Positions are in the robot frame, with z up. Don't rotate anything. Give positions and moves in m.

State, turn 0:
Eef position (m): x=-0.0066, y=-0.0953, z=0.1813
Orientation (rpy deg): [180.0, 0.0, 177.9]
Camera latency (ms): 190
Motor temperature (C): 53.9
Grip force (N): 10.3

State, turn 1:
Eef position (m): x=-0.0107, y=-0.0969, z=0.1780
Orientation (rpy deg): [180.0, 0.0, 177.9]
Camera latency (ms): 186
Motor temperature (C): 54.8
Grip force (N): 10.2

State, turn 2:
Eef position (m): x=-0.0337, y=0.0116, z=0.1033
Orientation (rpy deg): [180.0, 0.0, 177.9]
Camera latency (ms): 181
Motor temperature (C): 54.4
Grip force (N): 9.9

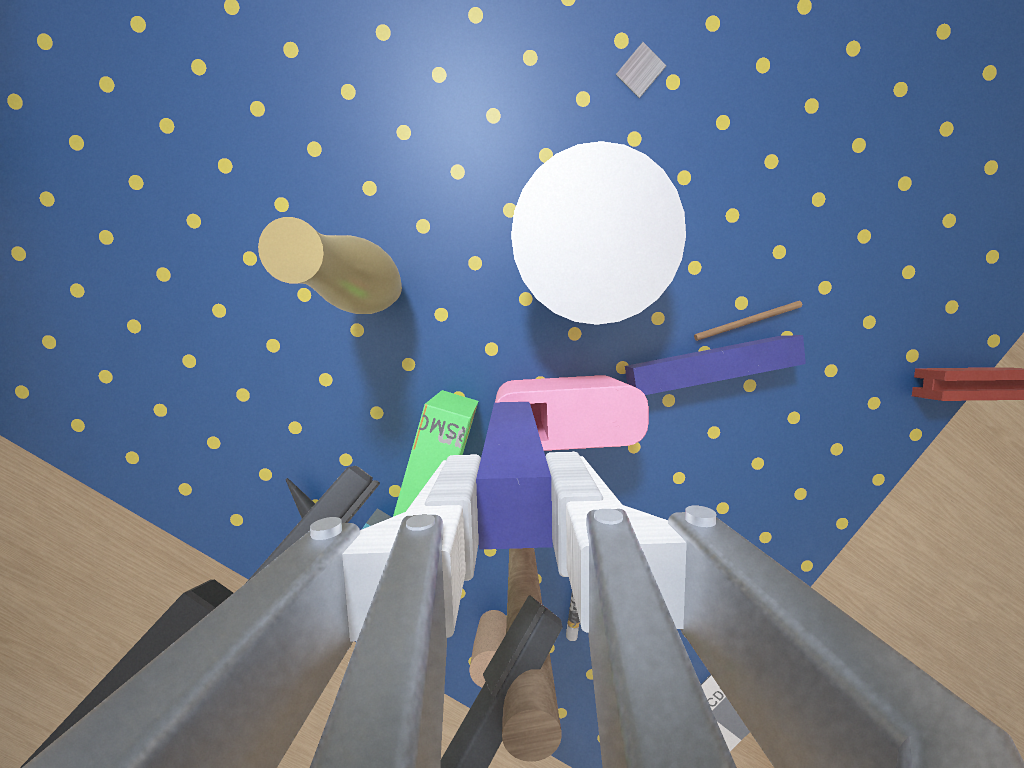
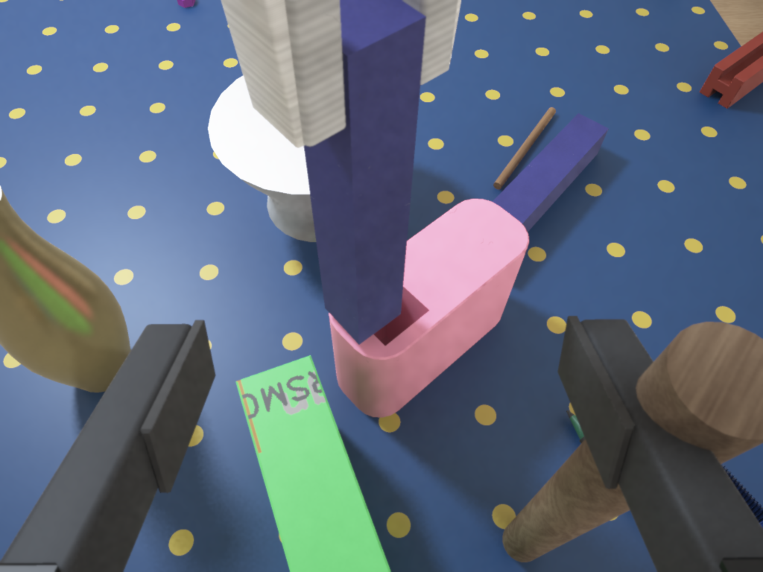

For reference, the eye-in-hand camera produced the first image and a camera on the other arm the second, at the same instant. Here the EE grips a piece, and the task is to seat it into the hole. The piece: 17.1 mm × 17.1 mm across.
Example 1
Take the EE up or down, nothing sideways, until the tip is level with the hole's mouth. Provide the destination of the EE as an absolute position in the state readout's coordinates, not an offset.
x=-0.0337, y=0.0116, z=0.1002
